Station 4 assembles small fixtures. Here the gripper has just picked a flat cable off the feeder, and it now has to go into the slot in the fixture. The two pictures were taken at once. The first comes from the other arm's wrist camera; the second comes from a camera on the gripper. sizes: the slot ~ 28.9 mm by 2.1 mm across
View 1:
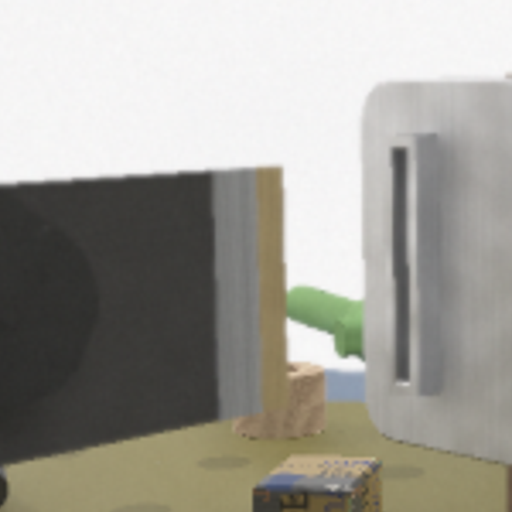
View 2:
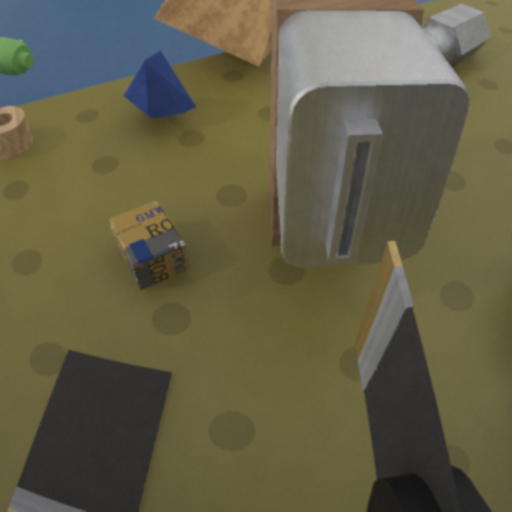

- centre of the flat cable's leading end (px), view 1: [283, 286]
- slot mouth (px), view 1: [400, 266]
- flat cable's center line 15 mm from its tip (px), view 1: [176, 301]
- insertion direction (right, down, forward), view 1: [0.67, -0.10, 0.74]
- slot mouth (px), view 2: [353, 207]
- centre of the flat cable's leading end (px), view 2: [372, 298]
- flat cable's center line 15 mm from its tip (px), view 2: [390, 390]
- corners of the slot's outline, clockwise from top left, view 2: [357, 143], [371, 142], [348, 256], [337, 257]
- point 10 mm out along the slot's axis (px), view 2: [363, 251]
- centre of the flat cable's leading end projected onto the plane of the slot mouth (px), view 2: [352, 209]
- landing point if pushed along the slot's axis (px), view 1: [400, 270]
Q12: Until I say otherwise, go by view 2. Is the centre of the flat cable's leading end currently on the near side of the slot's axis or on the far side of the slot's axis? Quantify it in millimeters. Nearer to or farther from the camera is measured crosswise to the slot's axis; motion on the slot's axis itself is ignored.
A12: 0.4 mm to the far side
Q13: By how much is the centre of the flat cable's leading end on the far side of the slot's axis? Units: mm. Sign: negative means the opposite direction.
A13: 0.4
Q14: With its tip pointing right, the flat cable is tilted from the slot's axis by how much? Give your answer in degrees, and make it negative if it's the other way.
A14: 0
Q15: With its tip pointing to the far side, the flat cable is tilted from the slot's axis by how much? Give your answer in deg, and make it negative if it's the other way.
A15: 0
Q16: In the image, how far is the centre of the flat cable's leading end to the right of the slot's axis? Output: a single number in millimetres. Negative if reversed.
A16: -0.1
